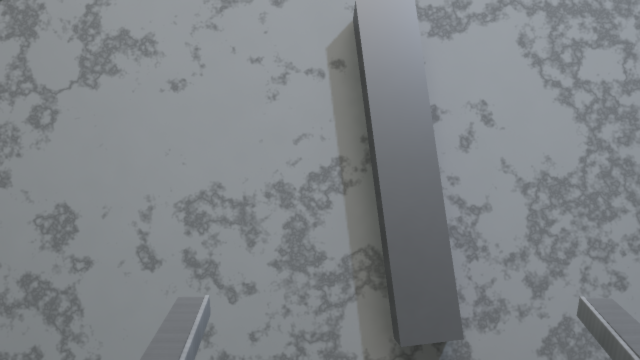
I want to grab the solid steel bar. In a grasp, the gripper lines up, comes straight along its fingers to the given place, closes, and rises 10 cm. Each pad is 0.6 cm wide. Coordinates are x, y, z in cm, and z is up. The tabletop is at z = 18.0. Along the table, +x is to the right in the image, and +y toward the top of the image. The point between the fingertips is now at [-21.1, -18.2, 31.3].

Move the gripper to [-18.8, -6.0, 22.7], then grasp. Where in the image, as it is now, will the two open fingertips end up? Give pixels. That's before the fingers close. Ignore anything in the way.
[306, 6] and [523, 6]

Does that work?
No.

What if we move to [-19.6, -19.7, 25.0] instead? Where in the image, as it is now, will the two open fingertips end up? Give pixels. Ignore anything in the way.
[284, 330] and [543, 331]

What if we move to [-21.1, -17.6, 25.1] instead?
[243, 272] and [501, 273]

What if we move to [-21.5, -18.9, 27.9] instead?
[216, 319] and [517, 320]

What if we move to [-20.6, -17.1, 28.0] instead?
[248, 261] and [545, 262]
